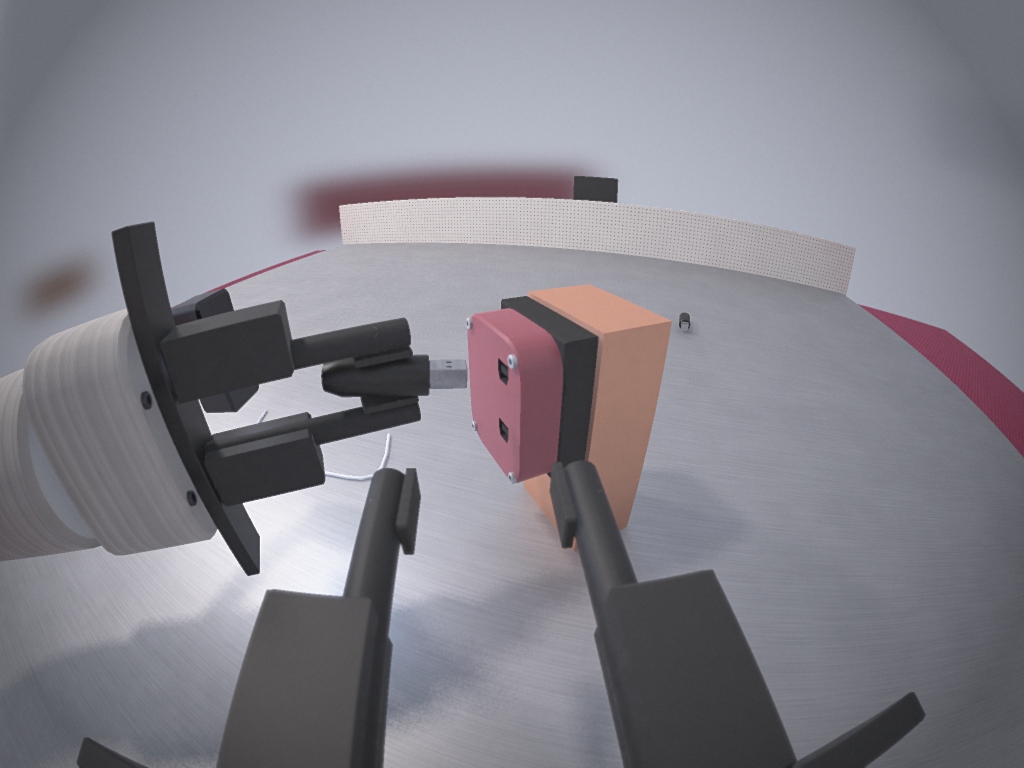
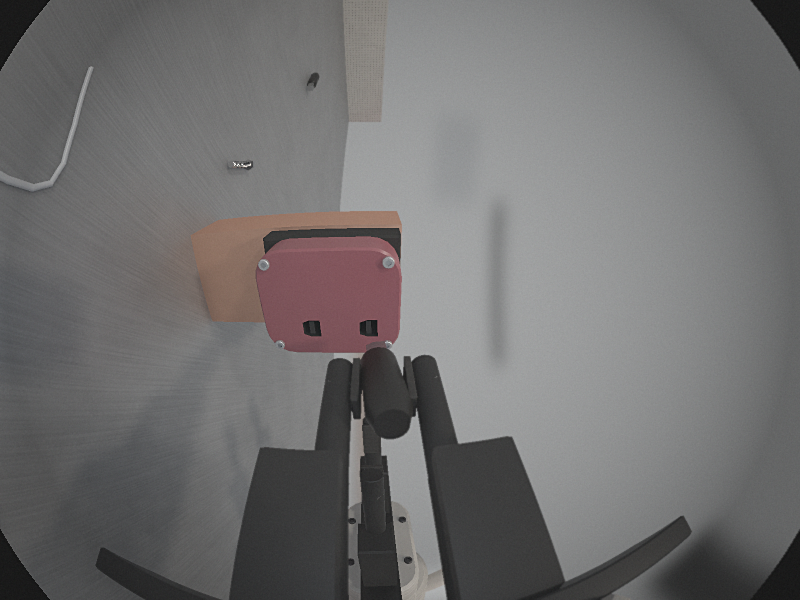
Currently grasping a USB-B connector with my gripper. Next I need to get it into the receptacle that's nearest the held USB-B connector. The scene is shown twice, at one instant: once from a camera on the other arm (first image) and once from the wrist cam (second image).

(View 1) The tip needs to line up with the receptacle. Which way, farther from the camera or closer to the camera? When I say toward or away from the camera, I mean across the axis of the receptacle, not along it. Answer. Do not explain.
farther
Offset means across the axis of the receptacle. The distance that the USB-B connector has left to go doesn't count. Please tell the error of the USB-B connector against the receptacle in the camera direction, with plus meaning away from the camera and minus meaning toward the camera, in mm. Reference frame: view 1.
-2.5 mm
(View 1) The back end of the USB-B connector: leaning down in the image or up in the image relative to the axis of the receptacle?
up
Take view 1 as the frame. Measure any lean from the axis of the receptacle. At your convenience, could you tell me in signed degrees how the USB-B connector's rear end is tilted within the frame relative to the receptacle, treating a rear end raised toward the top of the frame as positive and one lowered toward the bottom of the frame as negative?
+11°
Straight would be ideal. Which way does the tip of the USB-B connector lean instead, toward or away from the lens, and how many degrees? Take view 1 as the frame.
Toward the lens, 12°
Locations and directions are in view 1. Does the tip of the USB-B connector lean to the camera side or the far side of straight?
It leans to the camera side, by 12°.
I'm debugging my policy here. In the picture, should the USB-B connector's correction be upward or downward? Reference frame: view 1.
Downward
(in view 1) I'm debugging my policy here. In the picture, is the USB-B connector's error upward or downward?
Upward
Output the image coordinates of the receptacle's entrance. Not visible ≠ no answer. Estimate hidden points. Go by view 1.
(503, 372)
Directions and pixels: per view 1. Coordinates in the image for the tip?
(466, 374)
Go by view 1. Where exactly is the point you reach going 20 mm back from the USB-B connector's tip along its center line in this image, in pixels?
(404, 375)
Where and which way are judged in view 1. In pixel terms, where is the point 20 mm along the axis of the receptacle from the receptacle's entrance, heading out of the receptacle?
(447, 384)
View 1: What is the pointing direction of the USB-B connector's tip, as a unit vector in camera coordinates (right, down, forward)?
[0.98, -0.02, 0.19]
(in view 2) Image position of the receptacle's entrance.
(368, 328)
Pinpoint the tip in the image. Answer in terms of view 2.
(375, 351)
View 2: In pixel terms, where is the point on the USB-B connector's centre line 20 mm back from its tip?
(380, 375)
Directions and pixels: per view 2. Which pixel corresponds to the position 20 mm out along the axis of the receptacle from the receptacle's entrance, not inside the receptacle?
(368, 359)
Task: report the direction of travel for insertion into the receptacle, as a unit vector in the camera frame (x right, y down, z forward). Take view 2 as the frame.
[-0.08, -0.48, 0.87]
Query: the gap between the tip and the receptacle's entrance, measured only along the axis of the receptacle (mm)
13.7
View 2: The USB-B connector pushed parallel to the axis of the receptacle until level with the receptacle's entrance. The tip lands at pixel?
(375, 330)
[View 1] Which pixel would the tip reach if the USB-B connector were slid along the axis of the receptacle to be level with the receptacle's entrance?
(504, 366)
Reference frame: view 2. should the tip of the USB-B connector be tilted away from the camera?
no
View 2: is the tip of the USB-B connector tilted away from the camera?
yes
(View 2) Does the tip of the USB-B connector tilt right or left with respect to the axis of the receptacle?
left
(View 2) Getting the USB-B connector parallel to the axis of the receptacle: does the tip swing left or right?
right
